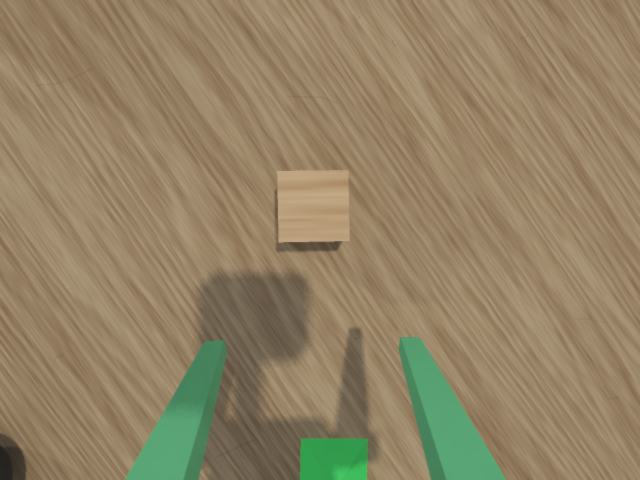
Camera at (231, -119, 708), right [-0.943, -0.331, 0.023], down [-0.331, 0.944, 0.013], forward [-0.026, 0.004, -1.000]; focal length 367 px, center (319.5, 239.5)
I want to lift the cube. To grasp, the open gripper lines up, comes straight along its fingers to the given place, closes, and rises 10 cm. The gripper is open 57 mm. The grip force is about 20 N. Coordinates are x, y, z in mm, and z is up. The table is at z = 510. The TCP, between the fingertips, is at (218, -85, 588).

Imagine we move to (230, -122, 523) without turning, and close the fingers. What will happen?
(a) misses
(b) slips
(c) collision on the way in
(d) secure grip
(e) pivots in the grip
d
